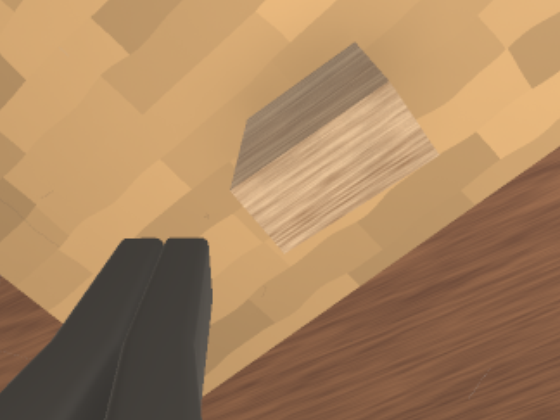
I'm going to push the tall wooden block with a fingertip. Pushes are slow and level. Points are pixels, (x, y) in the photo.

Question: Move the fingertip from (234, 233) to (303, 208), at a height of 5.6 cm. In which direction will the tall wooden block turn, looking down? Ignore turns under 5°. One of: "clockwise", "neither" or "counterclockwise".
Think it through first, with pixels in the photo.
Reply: In the photo, it goes mostly right.
The center of mass is at (324, 133). Projected to the push's height, it's at (327, 147).
The push's line passes below the center of mass.
Pushing right, below the center of mass, turns it counterclockwise.
Answer: counterclockwise
